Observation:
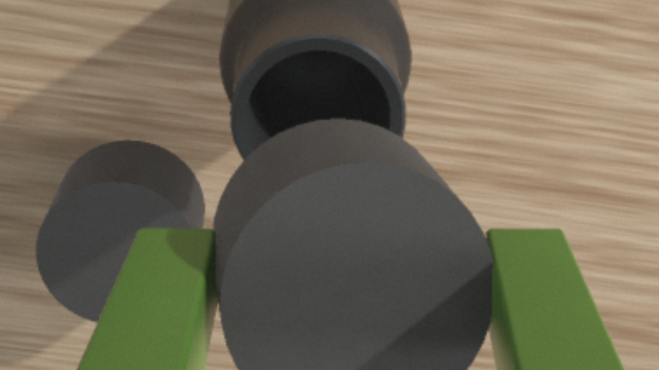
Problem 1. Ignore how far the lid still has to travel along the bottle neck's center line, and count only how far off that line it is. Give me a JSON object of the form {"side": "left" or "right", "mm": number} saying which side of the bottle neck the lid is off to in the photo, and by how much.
{"side": "right", "mm": 1}
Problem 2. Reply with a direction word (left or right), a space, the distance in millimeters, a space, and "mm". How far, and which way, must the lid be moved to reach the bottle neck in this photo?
left 1 mm
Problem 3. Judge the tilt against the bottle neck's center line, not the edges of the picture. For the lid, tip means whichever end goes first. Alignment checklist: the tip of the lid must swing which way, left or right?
right
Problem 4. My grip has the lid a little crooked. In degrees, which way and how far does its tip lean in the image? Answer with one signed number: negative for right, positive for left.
7°
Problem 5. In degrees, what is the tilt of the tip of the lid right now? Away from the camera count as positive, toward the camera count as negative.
+8°
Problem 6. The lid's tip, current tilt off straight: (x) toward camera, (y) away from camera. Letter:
y
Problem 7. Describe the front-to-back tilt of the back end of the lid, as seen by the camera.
Leaning toward the camera
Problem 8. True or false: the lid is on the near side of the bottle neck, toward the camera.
False
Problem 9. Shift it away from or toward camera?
Toward
